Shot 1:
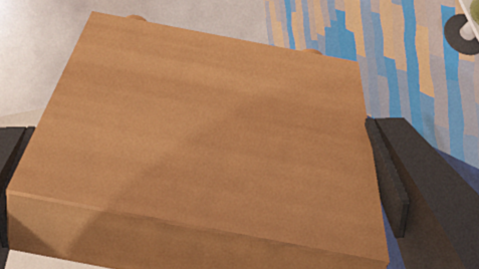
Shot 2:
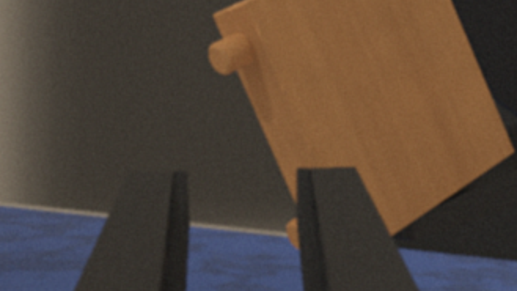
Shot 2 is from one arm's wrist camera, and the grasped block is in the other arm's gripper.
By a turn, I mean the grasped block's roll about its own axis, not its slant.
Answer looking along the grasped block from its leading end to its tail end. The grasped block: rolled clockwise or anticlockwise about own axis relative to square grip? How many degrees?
Anticlockwise, 10 degrees
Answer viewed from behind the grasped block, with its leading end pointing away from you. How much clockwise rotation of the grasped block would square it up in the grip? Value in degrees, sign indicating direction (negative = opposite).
-10
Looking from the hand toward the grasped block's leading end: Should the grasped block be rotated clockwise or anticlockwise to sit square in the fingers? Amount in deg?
Anticlockwise, 10 degrees
